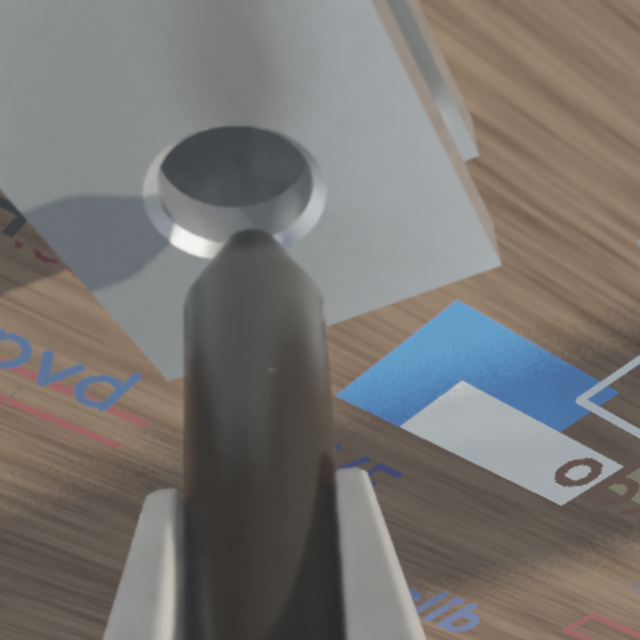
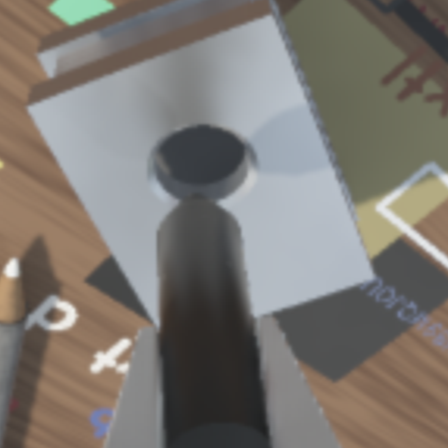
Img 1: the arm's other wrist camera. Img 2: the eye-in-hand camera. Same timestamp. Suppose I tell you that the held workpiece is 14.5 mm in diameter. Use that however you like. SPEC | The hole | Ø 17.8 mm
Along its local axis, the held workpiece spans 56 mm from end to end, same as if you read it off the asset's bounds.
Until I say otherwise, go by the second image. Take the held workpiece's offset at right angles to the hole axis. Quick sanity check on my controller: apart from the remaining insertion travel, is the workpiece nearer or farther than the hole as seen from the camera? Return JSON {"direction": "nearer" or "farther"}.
{"direction": "farther"}
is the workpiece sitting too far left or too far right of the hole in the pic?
too far left
